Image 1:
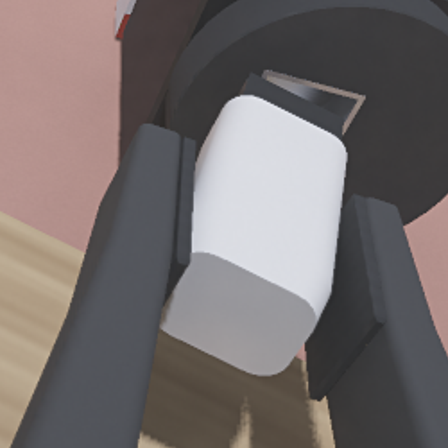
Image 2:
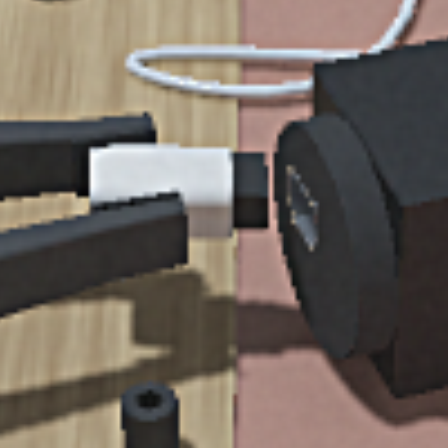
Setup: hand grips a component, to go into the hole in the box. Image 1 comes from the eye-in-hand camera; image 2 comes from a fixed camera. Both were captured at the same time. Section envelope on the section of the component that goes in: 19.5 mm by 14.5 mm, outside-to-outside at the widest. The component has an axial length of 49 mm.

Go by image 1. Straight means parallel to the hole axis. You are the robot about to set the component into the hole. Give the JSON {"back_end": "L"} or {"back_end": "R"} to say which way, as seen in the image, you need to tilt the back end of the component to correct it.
{"back_end": "R"}
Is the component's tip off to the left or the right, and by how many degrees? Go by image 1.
The right, 14.1°
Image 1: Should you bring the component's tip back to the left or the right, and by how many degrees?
The left, 14.1°
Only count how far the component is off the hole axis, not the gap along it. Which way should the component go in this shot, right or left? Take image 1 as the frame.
It should go right.
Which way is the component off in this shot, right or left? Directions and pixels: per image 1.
It's off to the left.
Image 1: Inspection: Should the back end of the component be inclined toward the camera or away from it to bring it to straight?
The back end should be inclined 11.5° away from the camera.
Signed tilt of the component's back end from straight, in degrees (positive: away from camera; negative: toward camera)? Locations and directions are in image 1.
-11.5°
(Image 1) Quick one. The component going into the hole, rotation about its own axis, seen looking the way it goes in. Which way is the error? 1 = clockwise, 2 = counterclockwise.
1
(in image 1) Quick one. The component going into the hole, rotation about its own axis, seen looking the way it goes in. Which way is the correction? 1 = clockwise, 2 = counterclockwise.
2
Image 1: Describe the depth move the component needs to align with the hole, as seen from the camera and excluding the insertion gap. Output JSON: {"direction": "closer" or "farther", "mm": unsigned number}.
{"direction": "farther", "mm": 6.2}
